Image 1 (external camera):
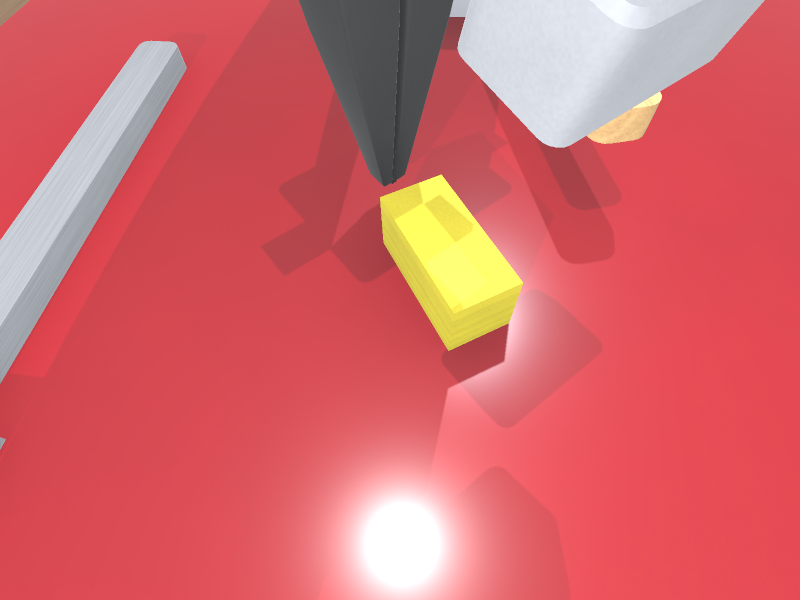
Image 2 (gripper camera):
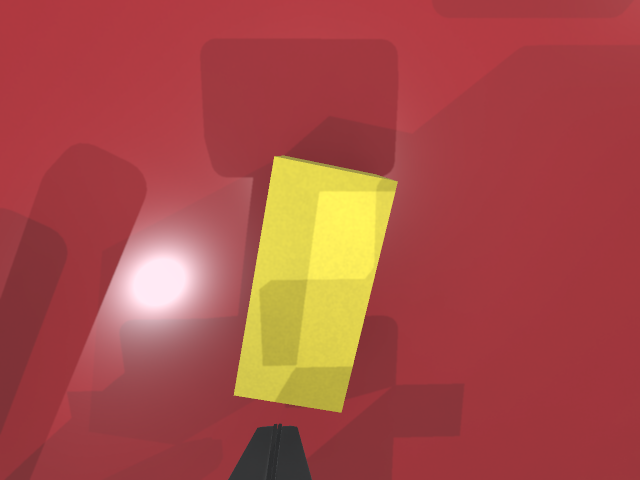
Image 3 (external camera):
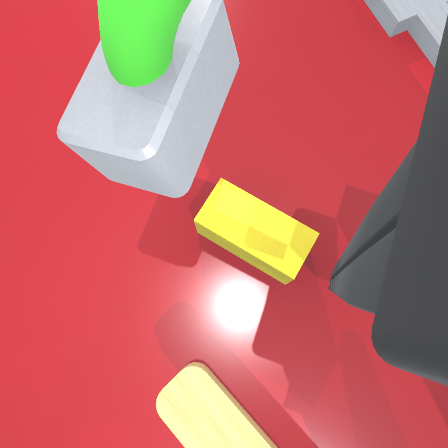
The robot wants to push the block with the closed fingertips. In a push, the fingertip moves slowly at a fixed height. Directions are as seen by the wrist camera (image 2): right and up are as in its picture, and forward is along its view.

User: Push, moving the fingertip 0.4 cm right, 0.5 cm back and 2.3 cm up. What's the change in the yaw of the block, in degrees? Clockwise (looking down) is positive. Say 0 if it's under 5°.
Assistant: 0

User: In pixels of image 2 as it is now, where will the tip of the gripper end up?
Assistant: (290, 360)

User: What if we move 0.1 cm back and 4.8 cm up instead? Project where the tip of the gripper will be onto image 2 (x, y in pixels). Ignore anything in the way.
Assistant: (277, 260)
